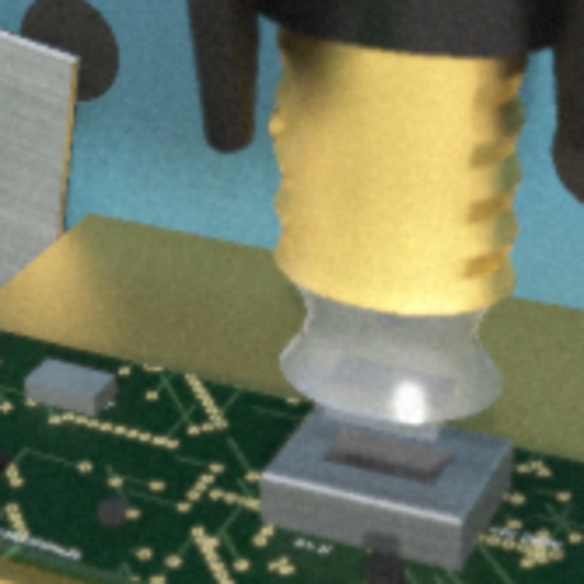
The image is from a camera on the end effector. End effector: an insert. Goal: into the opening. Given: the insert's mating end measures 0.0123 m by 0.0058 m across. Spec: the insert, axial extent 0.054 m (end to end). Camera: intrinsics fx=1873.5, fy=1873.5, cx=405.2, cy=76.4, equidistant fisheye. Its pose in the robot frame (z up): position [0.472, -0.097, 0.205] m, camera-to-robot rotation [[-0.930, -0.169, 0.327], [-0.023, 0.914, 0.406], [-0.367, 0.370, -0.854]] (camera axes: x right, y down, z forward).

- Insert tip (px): (389, 416)
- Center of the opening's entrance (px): (387, 456)
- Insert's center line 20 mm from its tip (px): (394, 247)
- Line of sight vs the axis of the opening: 55 degrees
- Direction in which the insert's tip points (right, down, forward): [-0.03, 0.92, 0.39]
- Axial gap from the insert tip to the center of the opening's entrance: 0.007 m
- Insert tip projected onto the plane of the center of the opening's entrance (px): (389, 468)
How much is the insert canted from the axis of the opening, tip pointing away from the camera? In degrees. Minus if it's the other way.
-1
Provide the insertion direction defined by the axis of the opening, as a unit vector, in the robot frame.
[-0.03, 1.00, 0.00]
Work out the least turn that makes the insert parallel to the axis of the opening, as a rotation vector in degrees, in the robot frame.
[-1, 0, 1]
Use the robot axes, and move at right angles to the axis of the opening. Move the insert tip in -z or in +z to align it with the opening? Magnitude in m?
0.002 m -z
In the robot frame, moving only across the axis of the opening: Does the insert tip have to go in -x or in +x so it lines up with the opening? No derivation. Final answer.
+x
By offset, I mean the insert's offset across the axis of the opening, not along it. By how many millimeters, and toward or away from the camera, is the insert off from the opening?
2 mm toward the camera.
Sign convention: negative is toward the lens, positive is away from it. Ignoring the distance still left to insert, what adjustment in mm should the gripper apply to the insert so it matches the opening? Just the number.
2
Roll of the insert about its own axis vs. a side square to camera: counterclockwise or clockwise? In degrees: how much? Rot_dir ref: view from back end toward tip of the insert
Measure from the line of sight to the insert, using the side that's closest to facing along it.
20 degrees clockwise
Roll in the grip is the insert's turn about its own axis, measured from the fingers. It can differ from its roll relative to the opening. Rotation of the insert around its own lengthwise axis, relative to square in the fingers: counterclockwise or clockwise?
Clockwise
